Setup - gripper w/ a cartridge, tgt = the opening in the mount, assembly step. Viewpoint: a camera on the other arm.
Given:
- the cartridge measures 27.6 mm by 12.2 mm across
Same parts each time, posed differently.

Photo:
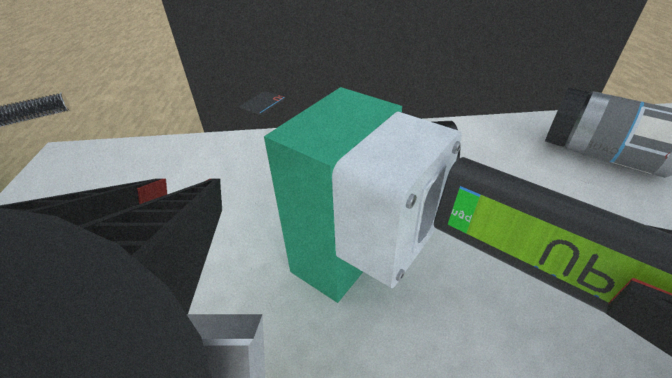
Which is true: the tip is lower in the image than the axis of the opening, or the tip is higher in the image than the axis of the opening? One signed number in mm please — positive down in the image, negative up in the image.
-8
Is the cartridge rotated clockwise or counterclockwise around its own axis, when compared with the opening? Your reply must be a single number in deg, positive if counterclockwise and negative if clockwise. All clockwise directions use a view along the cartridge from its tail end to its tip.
-12.5
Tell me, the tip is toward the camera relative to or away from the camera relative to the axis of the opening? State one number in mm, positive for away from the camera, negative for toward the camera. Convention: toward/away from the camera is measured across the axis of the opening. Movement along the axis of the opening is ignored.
-3
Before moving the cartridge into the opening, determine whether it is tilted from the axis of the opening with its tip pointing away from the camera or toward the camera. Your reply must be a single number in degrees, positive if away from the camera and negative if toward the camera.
+2.6
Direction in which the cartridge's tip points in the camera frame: [-0.77, -0.40, 0.50]

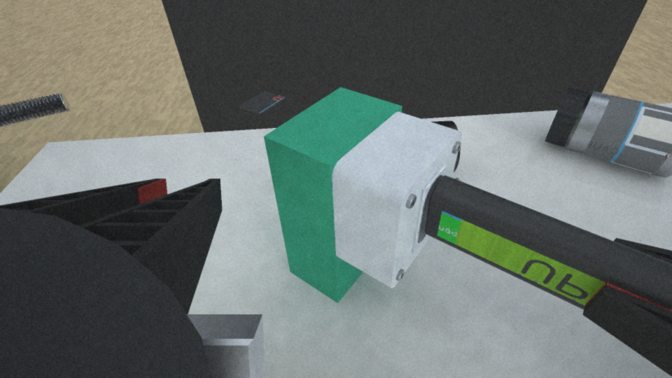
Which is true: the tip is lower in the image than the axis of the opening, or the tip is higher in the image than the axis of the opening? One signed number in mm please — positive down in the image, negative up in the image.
-2
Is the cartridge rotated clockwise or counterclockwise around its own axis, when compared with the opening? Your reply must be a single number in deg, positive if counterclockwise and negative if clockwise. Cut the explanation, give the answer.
+9.9
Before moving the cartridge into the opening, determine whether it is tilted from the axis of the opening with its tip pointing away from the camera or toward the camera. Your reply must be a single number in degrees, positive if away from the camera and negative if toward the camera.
-2.0
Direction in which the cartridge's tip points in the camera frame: [-0.81, -0.39, 0.43]

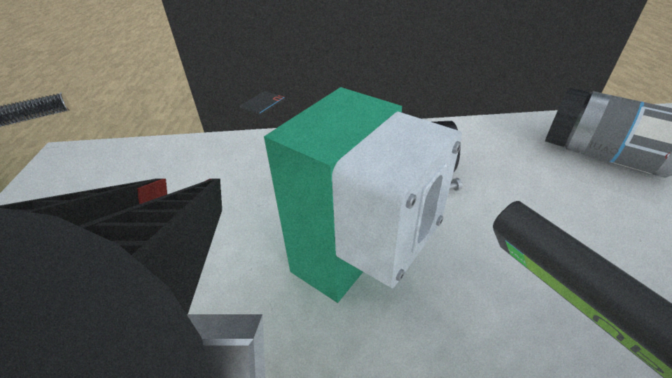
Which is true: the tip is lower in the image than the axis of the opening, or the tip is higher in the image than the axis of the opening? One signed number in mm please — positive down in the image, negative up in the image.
-6
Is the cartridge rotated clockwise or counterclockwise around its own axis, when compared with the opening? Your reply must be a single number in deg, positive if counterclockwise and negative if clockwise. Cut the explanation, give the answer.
+32.0
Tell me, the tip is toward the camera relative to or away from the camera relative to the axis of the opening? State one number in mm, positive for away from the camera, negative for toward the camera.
+4
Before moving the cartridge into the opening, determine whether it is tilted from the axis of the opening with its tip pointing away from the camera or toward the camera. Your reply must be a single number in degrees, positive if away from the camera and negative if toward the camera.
+15.8
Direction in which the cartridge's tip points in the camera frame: [-0.52, -0.55, 0.65]

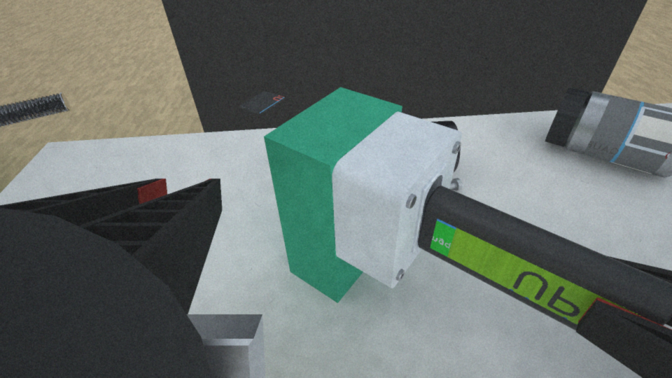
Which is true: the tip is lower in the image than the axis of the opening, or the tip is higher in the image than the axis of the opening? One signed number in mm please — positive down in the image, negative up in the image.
+2
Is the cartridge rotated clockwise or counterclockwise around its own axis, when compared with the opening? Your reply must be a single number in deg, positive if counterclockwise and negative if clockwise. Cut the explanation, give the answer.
0.0
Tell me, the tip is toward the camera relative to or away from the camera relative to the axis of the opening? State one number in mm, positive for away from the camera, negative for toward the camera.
+1
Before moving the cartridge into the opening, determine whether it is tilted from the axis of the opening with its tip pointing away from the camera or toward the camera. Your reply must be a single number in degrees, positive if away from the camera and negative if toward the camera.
+0.1
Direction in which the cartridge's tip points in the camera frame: [-0.79, -0.40, 0.47]

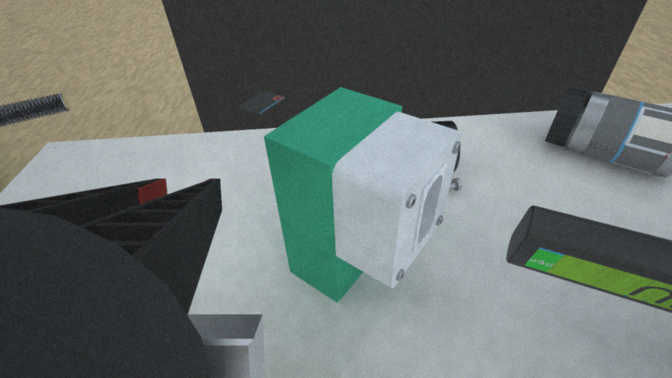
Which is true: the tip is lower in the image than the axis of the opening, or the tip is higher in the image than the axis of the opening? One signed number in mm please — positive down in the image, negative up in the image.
-4
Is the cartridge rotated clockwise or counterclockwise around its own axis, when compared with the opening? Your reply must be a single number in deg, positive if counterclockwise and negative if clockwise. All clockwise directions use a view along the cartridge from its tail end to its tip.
+17.6
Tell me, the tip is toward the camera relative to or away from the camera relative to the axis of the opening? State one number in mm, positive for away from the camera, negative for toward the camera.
+2
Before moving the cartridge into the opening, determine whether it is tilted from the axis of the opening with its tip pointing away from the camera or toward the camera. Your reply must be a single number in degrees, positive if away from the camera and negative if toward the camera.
-9.8
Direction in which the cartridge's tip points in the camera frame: [-0.91, -0.26, 0.32]

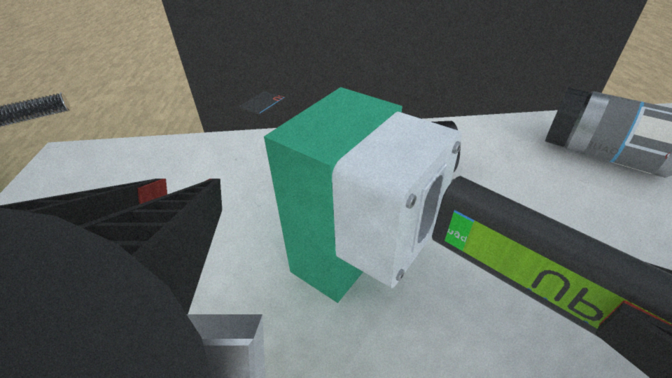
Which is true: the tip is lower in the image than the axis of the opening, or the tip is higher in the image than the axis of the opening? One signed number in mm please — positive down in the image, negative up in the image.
-3
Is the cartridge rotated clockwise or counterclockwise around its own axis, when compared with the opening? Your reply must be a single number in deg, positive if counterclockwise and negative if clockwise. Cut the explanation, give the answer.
0.0
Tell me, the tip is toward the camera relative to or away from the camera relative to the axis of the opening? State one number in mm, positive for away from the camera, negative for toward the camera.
-3
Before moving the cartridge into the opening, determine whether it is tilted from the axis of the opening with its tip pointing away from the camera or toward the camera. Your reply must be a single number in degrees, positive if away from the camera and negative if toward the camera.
+1.7
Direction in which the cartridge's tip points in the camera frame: [-0.75, -0.45, 0.49]

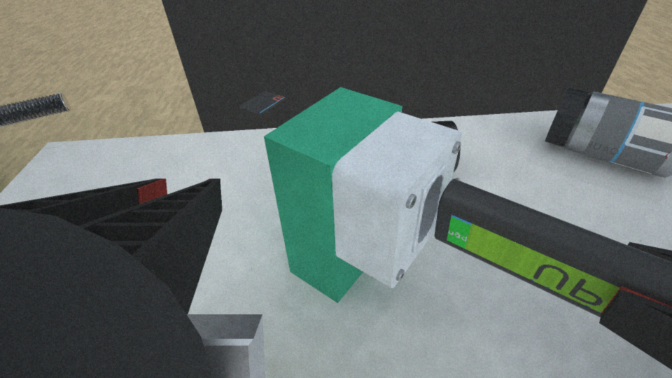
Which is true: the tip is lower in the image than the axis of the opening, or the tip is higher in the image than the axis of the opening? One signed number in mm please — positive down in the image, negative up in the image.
-2
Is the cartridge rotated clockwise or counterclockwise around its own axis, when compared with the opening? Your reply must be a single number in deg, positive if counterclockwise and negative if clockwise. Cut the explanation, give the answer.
+9.5
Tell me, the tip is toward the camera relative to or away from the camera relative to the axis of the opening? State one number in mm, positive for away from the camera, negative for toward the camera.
+1
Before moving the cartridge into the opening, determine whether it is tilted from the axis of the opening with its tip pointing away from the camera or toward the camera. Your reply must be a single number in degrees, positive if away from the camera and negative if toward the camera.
0.0
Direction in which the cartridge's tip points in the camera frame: [-0.80, -0.38, 0.47]

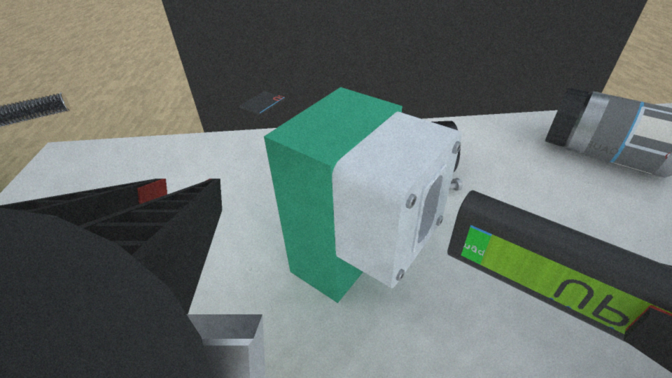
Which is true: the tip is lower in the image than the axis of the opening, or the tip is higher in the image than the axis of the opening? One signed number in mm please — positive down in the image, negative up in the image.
0
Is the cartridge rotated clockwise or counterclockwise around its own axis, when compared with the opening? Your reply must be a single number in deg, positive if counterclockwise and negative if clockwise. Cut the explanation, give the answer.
0.0
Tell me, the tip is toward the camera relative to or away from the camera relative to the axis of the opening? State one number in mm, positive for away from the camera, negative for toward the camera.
0
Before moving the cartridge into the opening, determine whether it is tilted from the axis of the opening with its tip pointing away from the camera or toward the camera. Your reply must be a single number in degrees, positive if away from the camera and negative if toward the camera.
0.0
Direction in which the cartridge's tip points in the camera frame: [-0.80, -0.38, 0.47]
